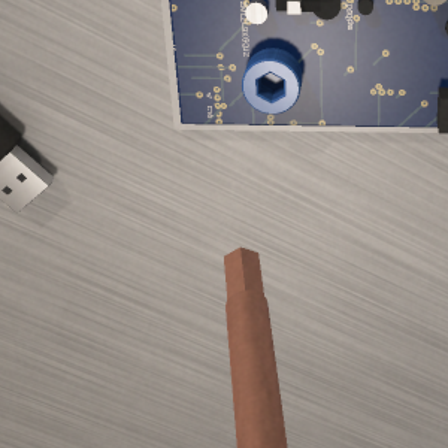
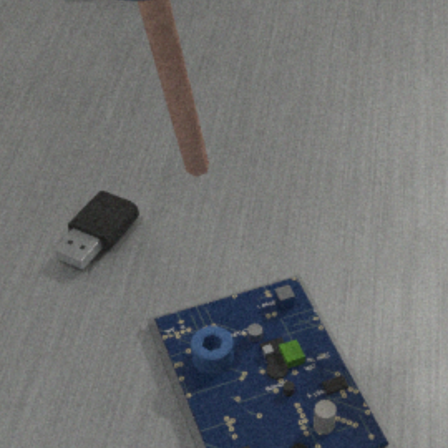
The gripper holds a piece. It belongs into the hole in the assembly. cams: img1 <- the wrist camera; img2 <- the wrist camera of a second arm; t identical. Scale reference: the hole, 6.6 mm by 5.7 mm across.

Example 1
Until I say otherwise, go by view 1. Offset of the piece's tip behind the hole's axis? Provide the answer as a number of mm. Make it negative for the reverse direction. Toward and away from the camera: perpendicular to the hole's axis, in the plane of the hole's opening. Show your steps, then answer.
View 1: tip at [241, 260], hole at [270, 87]
View 2: tip at [197, 167], hole at [211, 341]
Let g be the gap along the axis, d the offset away from view 1's camera, and s the offset to the right in view 1
s ≈ 2.8 mm
In view 1 it looks 26.1 mm out along the axis: 0.36 g + 0.93 d - 0.02 s = 26.1
In view 2 it looks 42.0 mm out along the axis: 0.61 g - 0.79 s = 42.0
Solving: g = 72.5 mm, d = 0.1 mm
=> 0.1

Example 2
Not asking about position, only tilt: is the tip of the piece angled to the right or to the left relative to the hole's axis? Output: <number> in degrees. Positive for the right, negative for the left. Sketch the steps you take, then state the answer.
Tip at [241, 260]
30 mm back along its center line: [258, 414]
If it were straight, that would be at [210, 387]
The difference has a component of 54.0 px to the right
At about 8.2 px/mm, that's 54.0 / 8.2 = 6.6 mm
Its rear end leans asin(6.6 / 30) = 13° that way, so its tip points to the left
=> -13

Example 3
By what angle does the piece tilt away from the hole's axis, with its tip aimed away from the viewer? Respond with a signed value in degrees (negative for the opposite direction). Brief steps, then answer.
Tip at [241, 260]
30 mm back along its center line: [258, 414]
If it were straight, that would be at [210, 387]
The difference has a component of 20.6 px away from the viewer
At about 6.37 px/mm, that's 20.6 / 6.37 = 3.2 mm
Its rear end leans asin(3.2 / 30) = 6° that way, so its tip points toward the viewer
=> -6

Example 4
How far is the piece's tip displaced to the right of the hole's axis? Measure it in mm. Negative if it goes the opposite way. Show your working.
Tip at [241, 260], hole at [270, 87]
Gap along the axis ≈ 72.9 mm
Pushed straight in, it lands at [283, 92]
Its miss has a component of 12.9 px to the right
Scale that way ≈ 4.58 px/mm
Offset = 12.9 / 4.58 = 2.8 mm
=> 2.8
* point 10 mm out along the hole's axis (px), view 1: [266, 103]
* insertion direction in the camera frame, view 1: [-0.05, -0.48, 0.88]
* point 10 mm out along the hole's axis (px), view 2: [210, 321]
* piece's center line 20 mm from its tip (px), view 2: [183, 114]
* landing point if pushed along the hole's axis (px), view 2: [211, 349]
